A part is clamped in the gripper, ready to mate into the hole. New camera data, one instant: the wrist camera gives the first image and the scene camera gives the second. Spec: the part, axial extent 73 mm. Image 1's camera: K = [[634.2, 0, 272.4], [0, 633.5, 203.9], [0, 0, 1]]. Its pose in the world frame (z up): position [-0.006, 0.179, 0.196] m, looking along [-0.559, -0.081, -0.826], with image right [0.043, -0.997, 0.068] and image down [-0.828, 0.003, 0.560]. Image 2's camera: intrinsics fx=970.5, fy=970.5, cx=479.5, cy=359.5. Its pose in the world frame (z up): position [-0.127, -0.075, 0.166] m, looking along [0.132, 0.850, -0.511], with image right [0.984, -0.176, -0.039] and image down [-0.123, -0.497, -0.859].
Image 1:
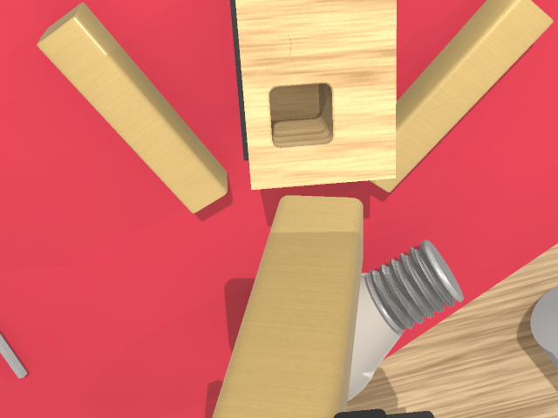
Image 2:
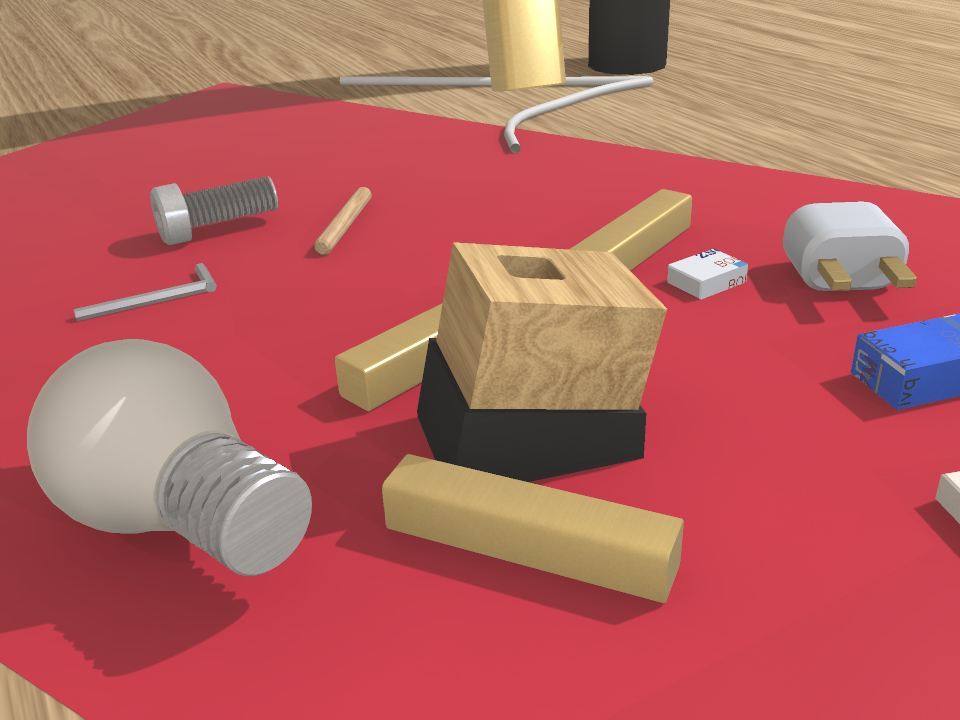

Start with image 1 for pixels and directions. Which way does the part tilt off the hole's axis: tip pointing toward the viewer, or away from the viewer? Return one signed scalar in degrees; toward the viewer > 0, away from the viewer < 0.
8

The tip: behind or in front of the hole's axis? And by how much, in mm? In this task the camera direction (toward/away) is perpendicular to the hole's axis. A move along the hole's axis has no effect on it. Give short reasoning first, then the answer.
Image 1: tip at (322, 229), hole at (301, 116)
Image 2: tip at (528, 87), hole at (530, 266)
Let g be the gap along the axis, d the offset away from image 1's camera, and s the offset to the right in image 1
s ≈ -4.0 mm
In image 1 it looks 20.7 mm out along the axis: 0.26 g + 0.97 d + 0.05 s = 20.7
In image 2 it looks 42.7 mm out along the axis: 0.93 g - 0.22 d - 0.28 s = 42.7
Solving: g = 46.8 mm, d = 9.0 mm
Answer: behind, 9.0 mm

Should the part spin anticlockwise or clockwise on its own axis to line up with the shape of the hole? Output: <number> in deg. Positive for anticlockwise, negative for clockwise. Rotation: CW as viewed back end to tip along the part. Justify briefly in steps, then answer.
Across its tip, its midline runs from (284, 227) to (361, 231)
Matched to the hole, that would run from (284, 227) to (361, 231)
So it's rolled about 0°
Answer: 0

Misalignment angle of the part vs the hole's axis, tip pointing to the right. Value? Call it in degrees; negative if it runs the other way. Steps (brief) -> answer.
Tip at (322, 229)
30 mm back along its center line: (297, 350)
If it were straight, that would be at (348, 313)
The difference has a component of 62.0 px to the left
At about 6.85 px/mm, that's 62.0 / 6.85 = 9.1 mm
Its back end leans asin(9.1 / 30) = 18° that way, so its tip points to the right
Answer: 18

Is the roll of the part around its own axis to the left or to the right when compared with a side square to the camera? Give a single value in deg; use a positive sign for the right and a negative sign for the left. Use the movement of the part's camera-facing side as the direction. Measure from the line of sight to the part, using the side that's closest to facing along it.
-11

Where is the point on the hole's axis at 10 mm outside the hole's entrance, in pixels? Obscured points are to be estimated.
(306, 126)

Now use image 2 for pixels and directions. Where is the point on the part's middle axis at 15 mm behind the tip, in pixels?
(522, 24)

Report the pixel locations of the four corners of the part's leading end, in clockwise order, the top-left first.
(492, 91), (545, 85), (566, 84), (509, 91)

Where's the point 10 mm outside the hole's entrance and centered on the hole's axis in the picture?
(537, 231)

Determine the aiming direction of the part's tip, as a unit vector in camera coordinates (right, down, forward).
[0.11, 0.95, 0.29]

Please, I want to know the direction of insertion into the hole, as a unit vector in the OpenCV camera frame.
[-0.17, 0.88, 0.45]

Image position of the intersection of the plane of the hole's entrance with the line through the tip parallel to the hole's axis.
(494, 262)

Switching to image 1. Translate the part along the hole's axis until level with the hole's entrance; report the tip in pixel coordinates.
(298, 155)

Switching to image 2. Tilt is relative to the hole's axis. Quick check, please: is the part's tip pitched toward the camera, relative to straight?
Yes

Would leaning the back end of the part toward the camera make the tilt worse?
No

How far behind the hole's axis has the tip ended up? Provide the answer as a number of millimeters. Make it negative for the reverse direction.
-2.5

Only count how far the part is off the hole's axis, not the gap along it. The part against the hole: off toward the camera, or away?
toward the camera
